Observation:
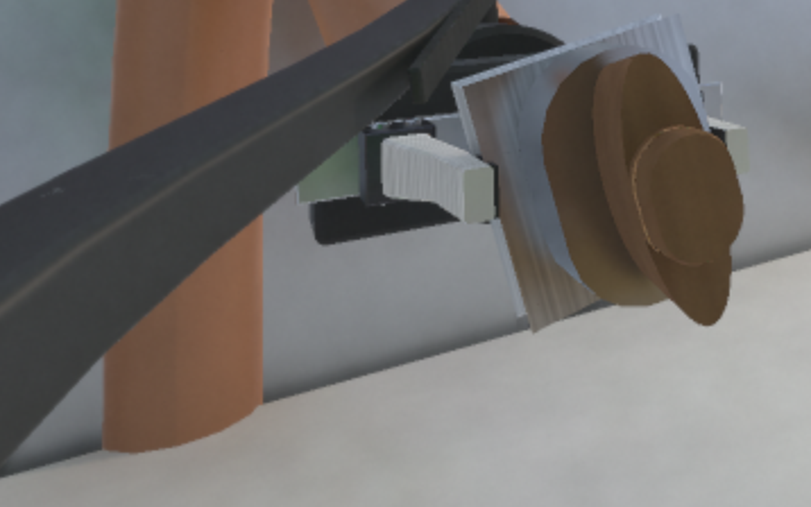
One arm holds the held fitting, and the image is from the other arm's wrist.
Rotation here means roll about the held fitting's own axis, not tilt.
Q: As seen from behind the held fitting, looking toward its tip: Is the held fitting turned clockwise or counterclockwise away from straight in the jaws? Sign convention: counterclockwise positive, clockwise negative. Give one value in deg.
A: -13.5
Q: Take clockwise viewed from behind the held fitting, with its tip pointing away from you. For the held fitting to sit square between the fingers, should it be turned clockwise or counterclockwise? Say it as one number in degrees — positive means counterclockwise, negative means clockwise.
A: 13.5
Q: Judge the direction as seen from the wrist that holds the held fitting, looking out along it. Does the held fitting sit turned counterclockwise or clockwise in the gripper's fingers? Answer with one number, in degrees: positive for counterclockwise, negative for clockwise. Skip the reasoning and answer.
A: -13.5
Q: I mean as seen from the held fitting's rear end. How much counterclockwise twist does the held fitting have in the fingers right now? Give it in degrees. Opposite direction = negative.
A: -13.5
